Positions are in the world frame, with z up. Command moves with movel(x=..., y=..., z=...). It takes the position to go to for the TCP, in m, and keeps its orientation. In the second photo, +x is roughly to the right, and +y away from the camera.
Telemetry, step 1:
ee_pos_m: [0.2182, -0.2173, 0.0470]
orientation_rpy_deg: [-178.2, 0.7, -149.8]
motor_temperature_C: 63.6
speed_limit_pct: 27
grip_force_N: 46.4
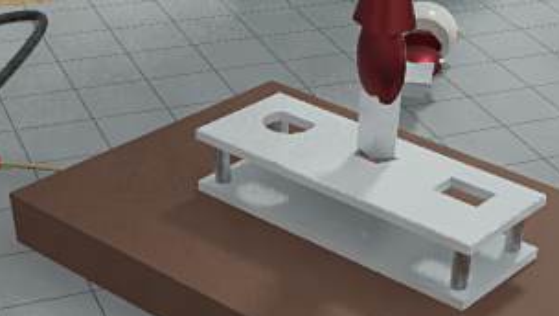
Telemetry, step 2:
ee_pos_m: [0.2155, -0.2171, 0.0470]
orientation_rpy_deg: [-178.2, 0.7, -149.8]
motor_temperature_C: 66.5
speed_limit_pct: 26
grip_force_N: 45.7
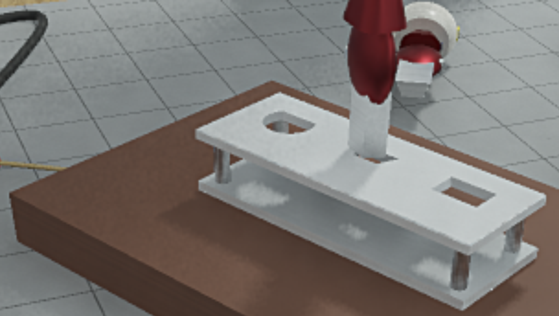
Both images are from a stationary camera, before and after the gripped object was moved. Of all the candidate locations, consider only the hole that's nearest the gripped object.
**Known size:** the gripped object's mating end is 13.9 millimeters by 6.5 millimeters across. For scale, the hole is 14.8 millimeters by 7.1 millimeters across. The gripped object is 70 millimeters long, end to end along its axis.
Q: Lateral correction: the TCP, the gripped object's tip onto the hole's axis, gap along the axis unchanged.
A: movel(x=0.2180, y=-0.2195, z=0.0470)
